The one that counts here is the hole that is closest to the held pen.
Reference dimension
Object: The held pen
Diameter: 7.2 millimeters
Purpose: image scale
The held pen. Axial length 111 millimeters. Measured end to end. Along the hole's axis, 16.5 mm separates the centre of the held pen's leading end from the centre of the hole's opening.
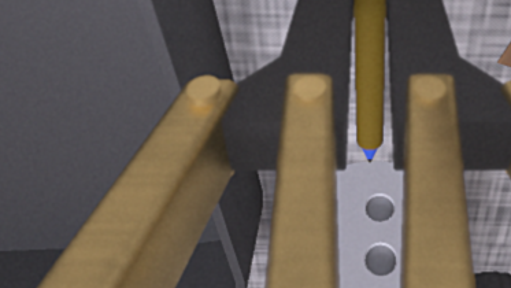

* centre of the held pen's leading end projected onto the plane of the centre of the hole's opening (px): (369, 200)
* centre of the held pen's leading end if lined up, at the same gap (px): (380, 168)

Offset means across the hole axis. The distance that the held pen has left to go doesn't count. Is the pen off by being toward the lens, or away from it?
Away from the lens, 2.2 mm.
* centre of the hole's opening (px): (379, 207)
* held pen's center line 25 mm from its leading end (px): (369, 93)
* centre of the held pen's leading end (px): (369, 161)
